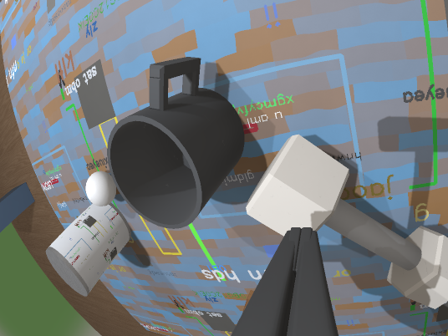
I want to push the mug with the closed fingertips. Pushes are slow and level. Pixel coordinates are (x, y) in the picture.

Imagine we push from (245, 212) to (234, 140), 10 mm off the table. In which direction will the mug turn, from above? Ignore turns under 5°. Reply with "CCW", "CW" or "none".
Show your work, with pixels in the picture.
In the picture, it goes mostly up.
The center of mass is at (183, 142). Projected to the push's height, it's at (196, 132).
The push's line passes right of the center of mass.
Pushing up, right of the center of mass, turns it counterclockwise.
Answer: CCW
